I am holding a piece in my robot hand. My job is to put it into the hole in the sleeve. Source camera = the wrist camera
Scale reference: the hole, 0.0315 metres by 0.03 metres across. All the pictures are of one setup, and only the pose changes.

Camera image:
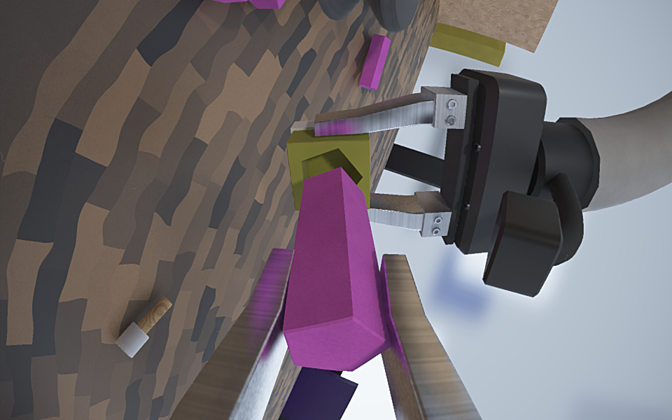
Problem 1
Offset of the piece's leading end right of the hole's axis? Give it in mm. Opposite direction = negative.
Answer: 2.0
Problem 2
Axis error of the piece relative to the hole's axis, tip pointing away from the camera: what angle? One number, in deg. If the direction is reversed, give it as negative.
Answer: 0
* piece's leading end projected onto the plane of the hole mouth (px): [333, 177]
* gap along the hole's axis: 17.4 mm

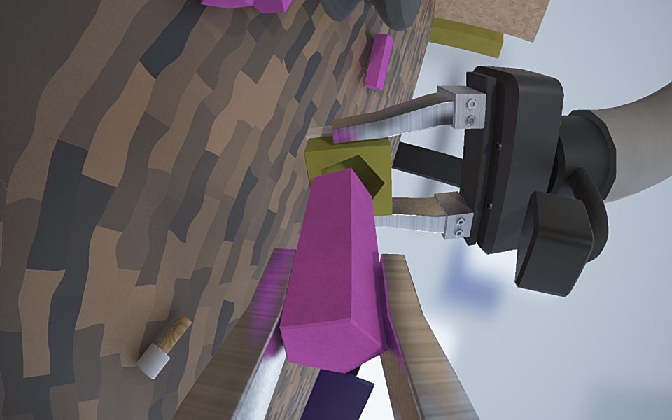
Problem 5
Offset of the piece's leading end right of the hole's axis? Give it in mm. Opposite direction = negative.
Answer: -5.1
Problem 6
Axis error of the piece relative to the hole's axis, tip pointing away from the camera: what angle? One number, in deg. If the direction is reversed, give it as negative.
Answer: 0
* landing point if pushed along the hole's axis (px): [340, 182]
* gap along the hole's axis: 11.6 mm

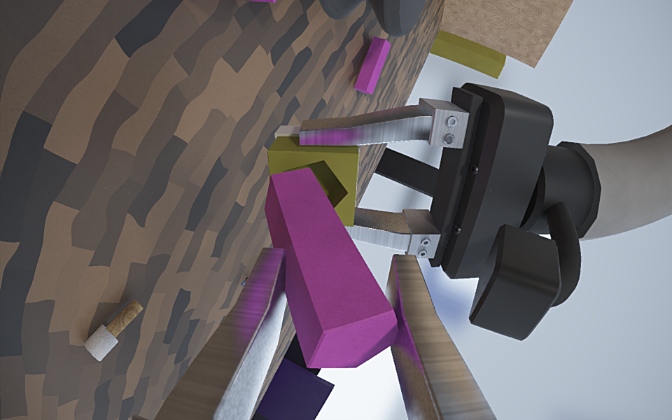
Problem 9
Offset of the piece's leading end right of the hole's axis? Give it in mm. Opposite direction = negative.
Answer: -8.2
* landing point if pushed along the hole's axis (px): [295, 186]
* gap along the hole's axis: 6.9 mm

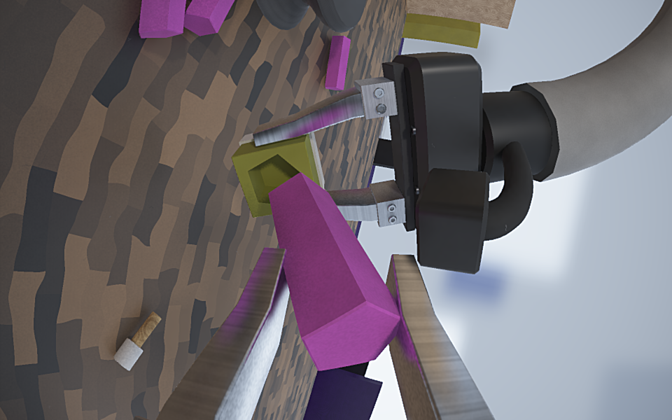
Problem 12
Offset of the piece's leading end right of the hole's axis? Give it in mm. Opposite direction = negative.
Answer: 12.8
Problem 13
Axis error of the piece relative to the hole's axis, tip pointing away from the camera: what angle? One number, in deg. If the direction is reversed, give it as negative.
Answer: 7
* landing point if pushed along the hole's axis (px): [302, 177]
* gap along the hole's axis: 25.0 mm

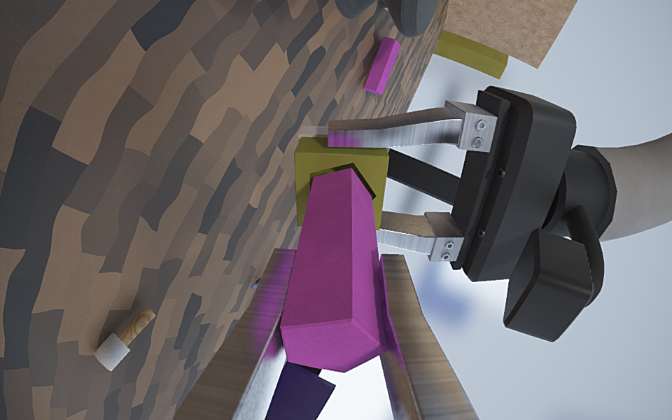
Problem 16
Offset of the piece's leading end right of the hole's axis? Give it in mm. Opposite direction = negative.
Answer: 0.0
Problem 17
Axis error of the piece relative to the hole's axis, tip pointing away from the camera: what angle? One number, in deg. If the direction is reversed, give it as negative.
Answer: 0
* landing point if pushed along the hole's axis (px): [339, 194]
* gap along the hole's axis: 0.1 mm

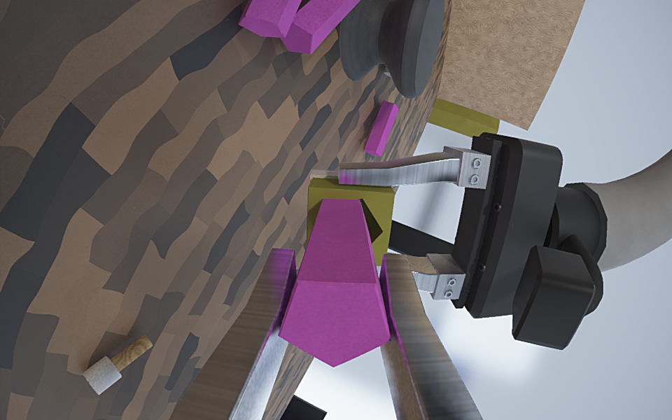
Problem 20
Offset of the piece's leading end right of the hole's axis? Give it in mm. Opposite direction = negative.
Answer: -3.8
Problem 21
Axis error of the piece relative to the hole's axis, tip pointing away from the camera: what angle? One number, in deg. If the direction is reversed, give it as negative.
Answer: 3
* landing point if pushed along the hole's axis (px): [340, 222]
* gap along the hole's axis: 0.8 mm

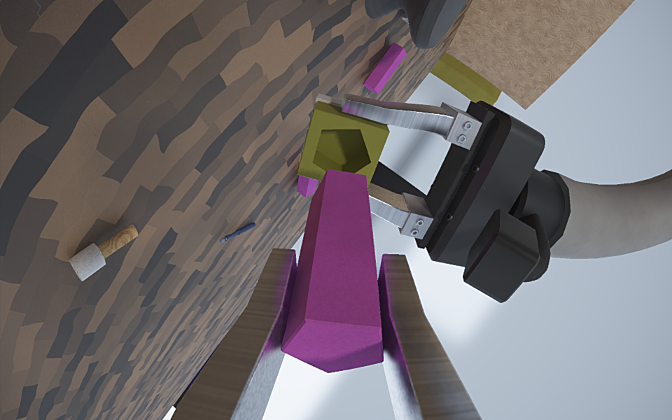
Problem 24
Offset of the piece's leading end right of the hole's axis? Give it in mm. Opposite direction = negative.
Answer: 1.6
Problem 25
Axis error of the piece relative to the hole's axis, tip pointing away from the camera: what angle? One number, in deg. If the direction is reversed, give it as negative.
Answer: 0
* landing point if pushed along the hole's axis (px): [343, 167]
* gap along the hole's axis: 29.8 mm

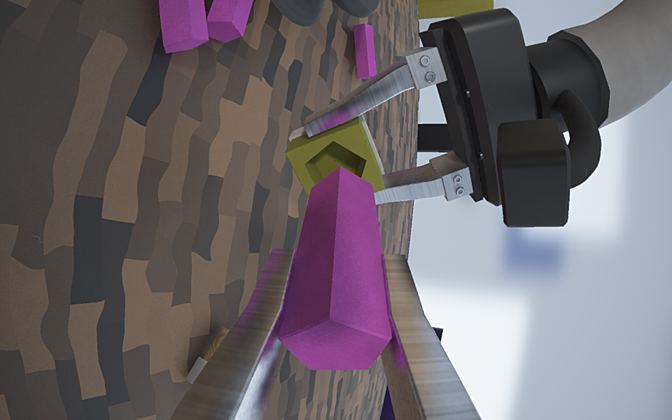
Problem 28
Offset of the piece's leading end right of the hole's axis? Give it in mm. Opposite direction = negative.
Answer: 3.8
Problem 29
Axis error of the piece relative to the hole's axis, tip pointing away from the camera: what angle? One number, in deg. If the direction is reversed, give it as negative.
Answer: 0
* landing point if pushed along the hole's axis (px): [343, 174]
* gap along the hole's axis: 21.4 mm
